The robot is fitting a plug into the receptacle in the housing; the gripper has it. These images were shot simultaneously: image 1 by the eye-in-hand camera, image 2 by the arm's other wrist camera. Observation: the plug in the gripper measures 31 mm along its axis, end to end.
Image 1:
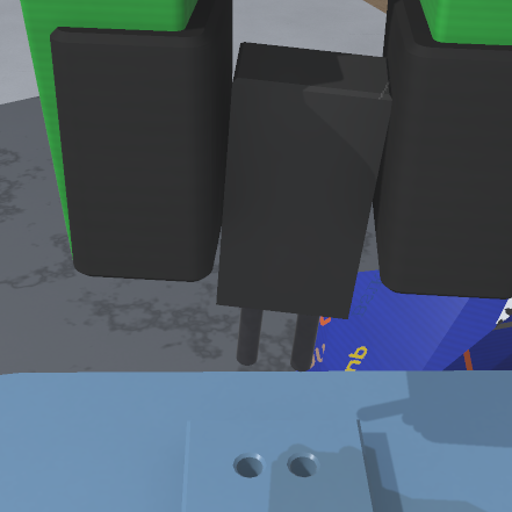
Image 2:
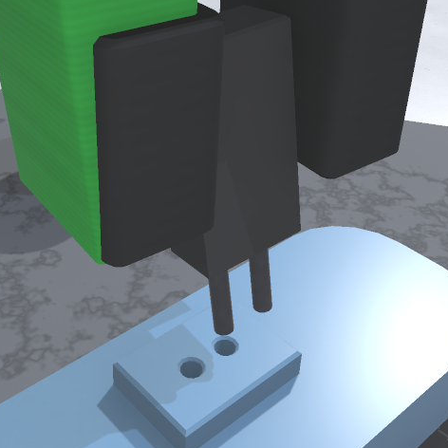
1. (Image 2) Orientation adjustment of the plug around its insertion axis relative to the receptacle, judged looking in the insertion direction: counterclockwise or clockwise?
counterclockwise
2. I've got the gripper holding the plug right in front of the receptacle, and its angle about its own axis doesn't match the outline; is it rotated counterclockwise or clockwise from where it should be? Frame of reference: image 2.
It's rotated 6° clockwise from where it should be.
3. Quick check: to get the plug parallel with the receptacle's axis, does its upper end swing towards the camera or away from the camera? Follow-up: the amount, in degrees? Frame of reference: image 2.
Towards, 3°
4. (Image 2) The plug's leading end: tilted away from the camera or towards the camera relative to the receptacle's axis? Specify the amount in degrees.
Towards, 3°
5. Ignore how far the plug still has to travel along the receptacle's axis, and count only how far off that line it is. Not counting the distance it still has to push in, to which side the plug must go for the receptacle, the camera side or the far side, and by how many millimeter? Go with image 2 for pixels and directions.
To the far side, 2.8 mm.
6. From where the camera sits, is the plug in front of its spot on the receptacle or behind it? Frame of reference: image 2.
in front
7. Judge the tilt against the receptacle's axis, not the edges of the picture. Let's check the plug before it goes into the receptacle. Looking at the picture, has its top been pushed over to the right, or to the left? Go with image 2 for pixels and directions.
Left
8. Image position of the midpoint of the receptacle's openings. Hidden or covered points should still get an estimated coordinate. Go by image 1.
(276, 464)
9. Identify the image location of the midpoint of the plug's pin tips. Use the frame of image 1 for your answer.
(273, 360)
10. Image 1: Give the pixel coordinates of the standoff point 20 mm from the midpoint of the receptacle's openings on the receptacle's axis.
(284, 291)
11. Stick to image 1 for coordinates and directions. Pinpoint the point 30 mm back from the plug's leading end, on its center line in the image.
(312, 78)
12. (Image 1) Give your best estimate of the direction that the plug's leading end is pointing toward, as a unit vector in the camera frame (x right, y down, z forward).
[-0.08, 0.79, 0.60]
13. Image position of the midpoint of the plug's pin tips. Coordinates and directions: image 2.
(243, 317)
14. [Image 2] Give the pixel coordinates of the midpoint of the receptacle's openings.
(208, 356)
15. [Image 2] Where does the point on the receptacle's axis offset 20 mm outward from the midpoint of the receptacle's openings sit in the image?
(216, 209)
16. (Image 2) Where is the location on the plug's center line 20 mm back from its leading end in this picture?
(227, 142)
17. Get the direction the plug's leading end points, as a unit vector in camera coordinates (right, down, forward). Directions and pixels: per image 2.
[0.11, 0.90, 0.43]
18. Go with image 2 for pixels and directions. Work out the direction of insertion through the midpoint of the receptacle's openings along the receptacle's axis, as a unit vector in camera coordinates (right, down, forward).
[-0.02, 0.87, 0.49]
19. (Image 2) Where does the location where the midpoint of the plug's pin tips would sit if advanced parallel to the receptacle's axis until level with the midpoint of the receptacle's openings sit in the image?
(238, 378)
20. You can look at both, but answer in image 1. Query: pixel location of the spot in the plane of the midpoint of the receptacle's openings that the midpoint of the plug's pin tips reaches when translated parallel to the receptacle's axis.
(271, 430)
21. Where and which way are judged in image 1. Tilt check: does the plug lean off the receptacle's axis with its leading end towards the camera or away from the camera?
Away
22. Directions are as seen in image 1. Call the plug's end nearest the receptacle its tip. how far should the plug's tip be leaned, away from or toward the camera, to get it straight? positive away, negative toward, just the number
-7°
